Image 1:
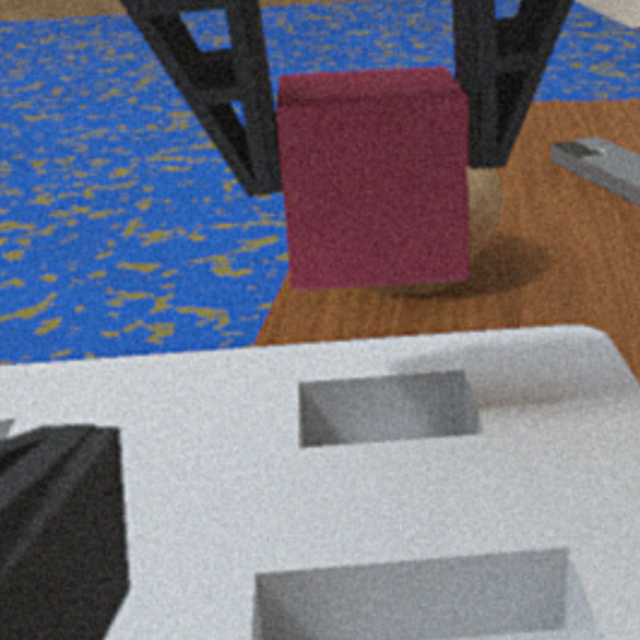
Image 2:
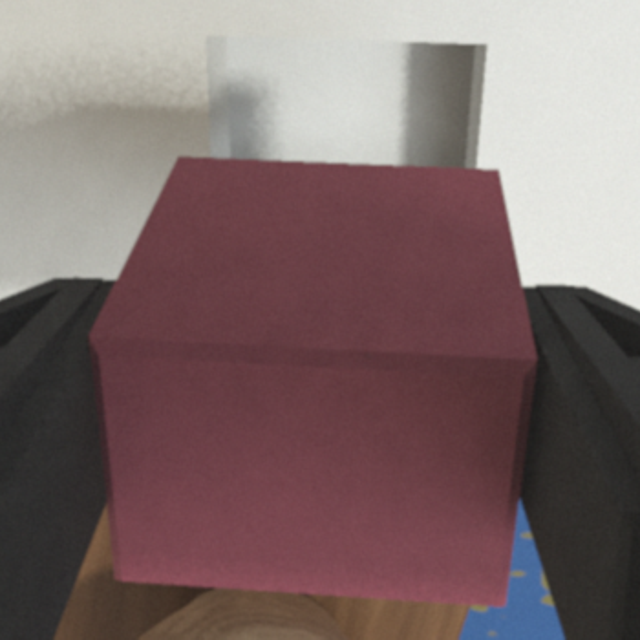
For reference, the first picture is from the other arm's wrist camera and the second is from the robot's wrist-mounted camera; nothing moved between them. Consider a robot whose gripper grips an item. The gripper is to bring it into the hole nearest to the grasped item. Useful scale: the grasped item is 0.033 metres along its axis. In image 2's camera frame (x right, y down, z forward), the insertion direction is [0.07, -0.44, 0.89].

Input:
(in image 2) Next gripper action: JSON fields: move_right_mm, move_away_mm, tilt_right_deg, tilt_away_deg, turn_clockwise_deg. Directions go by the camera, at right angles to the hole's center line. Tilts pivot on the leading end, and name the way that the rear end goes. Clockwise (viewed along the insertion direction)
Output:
{"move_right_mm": -0.8, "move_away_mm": -1.1, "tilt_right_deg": 0, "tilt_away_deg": 0, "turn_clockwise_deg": 0}
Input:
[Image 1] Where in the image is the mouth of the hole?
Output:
[386, 406]
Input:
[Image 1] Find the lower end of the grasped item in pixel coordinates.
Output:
[375, 263]
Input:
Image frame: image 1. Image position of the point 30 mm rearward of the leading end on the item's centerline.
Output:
[368, 101]
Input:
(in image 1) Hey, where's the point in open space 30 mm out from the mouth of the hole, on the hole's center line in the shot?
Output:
[379, 263]
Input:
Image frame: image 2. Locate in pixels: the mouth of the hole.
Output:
[343, 141]
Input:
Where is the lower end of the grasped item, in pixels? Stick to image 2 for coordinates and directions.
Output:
[335, 262]
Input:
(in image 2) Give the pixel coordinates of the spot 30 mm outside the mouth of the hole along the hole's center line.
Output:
[328, 254]
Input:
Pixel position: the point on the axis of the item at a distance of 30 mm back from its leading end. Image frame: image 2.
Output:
[311, 457]
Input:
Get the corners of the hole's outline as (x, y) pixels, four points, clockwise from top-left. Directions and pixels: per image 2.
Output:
[205, 35], [487, 44], [470, 238], [213, 227]
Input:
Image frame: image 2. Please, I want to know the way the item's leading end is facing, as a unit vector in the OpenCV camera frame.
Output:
[0.08, -0.44, 0.89]
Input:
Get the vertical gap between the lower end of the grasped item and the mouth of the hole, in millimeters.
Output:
30 mm
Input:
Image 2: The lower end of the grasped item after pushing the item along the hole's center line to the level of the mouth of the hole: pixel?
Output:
[348, 149]
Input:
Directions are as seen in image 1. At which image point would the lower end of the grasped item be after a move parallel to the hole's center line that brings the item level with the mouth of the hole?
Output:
[382, 404]
